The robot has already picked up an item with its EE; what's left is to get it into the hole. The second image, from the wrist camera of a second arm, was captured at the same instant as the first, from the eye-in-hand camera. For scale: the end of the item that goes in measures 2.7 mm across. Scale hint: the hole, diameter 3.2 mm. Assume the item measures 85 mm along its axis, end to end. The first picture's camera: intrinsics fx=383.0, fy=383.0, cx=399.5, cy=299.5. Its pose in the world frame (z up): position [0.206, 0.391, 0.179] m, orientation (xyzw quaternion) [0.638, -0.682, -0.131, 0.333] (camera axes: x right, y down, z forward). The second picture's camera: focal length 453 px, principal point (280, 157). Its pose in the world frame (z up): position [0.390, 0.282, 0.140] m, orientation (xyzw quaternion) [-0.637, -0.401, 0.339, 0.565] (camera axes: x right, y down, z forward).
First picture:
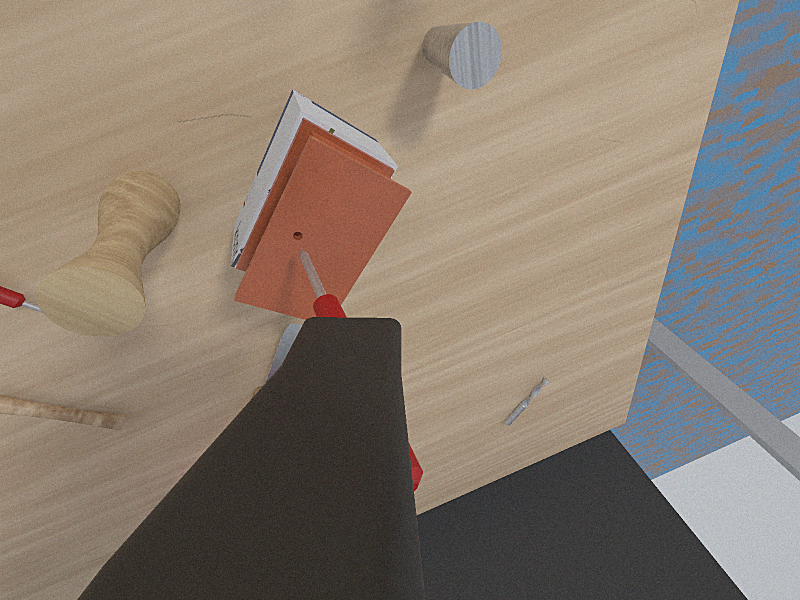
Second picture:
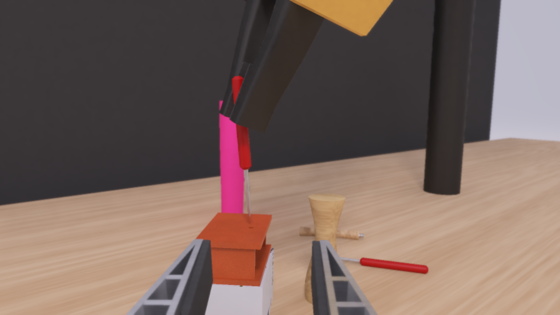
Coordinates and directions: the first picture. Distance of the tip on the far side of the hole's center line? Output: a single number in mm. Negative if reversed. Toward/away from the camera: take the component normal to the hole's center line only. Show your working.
The first picture: tip at (301, 249), hole at (297, 235)
The second picture: tip at (249, 216), hole at (251, 227)
Let g be the gap along the axis, d the offset away from the first picture's camera, and s the offset to the right in the first picture
s ≈ 0.3 mm
In the first picture it looks 4.4 mm out along the axis: 0.48 g + 0.88 d = 4.4
In the second picture it looks 6.6 mm out along the axis: 0.96 g + 0.26 d - 0.12 s = 6.6
Solving: g = 6.5 mm, d = 1.4 mm
=> 1.4
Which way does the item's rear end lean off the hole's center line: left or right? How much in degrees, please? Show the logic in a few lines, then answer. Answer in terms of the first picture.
Tip at (301, 249)
30 mm back along its center line: (324, 301)
If it were straight, that would be at (311, 305)
The difference has a component of 13.3 px right
At about 3.8 px/mm, that's 13.3 / 3.8 = 3.5 mm
Its rear end leans asin(3.5 / 30) = 7° that way, so its tip points left
=> 7° right
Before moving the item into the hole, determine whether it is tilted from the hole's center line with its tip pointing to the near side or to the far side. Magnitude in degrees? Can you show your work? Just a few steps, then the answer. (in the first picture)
Tip at (301, 249)
30 mm back along its center line: (324, 301)
If it were straight, that would be at (311, 305)
The difference has a component of 2.0 px to the near side
At about 2.91 px/mm, that's 2.0 / 2.91 = 0.7 mm
Its rear end leans asin(0.7 / 30) = 1° that way, so its tip points to the far side
=> 1° to the far side
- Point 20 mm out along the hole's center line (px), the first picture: (303, 268)
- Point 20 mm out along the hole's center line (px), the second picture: (251, 195)
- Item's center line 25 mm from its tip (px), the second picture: (246, 177)
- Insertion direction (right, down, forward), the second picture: [-0.02, 0.99, 0.13]
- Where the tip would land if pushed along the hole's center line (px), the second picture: (249, 227)
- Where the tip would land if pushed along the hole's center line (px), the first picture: (299, 239)
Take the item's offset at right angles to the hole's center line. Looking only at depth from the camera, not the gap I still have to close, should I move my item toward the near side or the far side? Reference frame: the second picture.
Toward the near side.
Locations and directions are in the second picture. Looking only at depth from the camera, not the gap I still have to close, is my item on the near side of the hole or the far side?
It's on the far side.
